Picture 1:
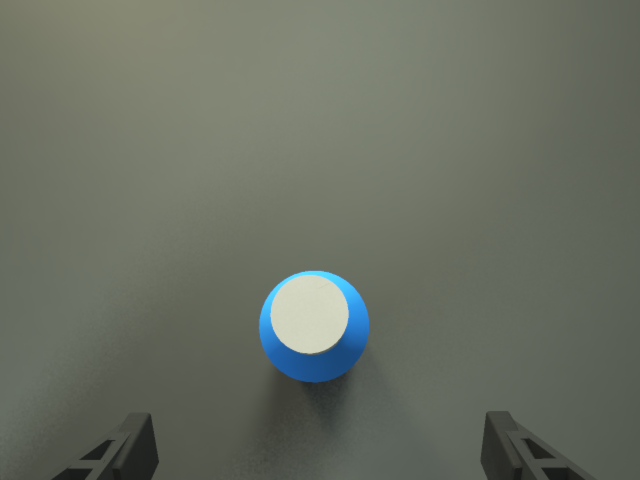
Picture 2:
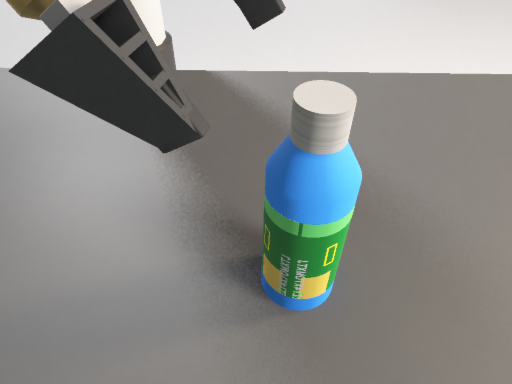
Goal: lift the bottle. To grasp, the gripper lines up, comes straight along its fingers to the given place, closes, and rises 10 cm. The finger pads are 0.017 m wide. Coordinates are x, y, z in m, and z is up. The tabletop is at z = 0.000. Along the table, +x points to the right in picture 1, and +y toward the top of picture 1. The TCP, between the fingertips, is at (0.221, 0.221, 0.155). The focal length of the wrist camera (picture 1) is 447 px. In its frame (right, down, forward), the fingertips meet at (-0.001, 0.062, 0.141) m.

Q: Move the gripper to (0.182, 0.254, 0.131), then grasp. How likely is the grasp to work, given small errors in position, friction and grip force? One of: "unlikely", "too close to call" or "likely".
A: too close to call

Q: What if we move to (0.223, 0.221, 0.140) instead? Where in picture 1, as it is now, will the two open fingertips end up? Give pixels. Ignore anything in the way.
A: (177, 431) and (473, 430)

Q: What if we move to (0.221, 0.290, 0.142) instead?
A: (186, 241) and (453, 238)

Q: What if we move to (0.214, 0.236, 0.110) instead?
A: (181, 383) and (425, 381)
